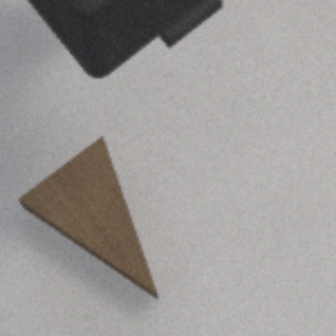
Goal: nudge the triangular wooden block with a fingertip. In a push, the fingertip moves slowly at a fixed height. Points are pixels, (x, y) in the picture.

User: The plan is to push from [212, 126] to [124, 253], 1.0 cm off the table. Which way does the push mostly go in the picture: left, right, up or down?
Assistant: down

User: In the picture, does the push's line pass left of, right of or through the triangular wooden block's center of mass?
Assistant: Right of it

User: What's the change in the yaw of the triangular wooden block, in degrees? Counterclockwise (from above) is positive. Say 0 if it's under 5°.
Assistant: -27
